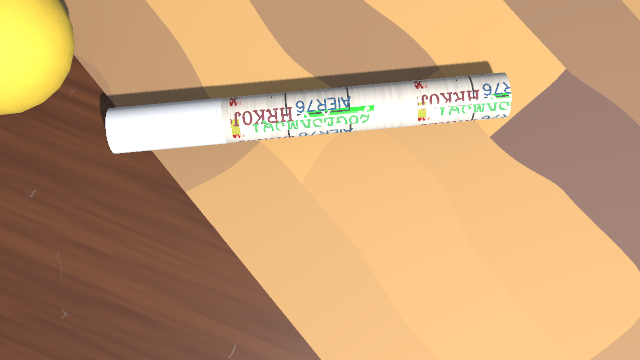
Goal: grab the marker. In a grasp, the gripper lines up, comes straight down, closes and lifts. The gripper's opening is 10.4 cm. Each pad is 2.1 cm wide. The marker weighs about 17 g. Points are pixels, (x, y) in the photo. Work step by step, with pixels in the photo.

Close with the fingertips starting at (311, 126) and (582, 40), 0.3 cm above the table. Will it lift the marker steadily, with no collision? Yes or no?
Way in: a finger hits the marker at (282, 111).
Answer: No
